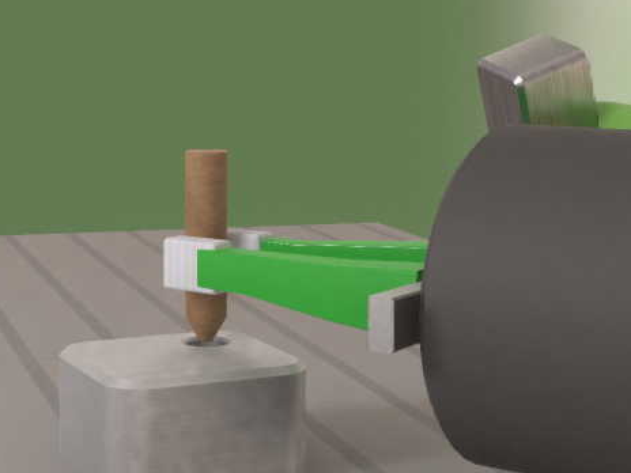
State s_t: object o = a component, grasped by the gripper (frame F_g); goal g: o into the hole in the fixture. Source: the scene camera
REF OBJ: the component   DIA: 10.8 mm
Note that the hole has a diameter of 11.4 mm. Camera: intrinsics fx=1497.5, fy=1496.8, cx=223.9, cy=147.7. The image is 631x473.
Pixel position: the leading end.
(205, 340)
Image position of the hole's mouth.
(206, 341)
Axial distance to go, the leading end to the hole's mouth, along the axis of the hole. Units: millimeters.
0.1 mm
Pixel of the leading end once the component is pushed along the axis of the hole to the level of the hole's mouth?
(205, 341)
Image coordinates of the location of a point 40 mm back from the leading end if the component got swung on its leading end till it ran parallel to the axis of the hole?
(206, 187)
